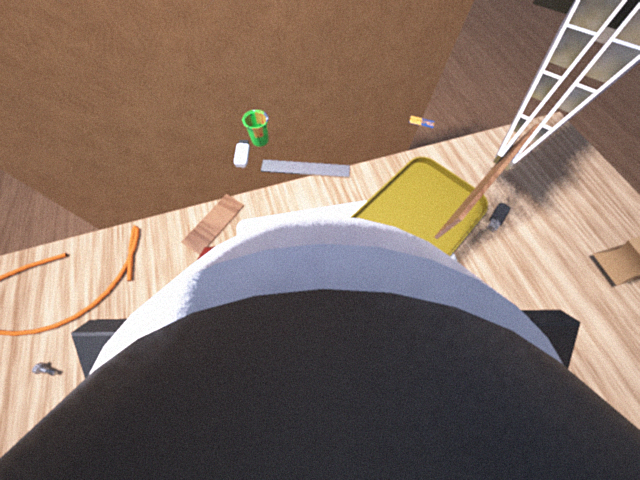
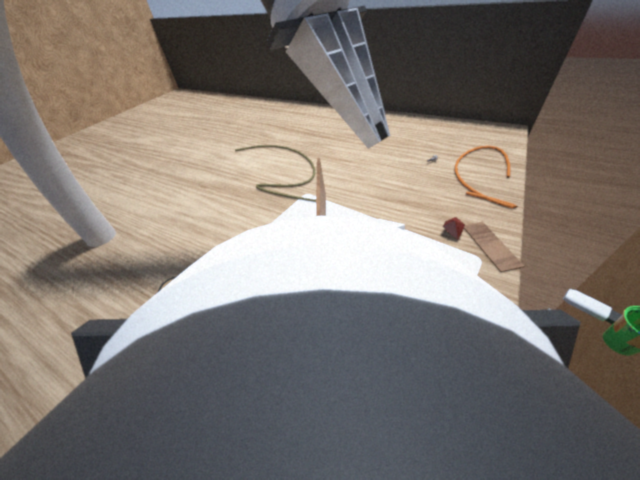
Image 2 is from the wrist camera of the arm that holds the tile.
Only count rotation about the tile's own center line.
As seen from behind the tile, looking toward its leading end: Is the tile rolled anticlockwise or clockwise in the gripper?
Anticlockwise
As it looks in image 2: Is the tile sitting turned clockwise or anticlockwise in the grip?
Anticlockwise
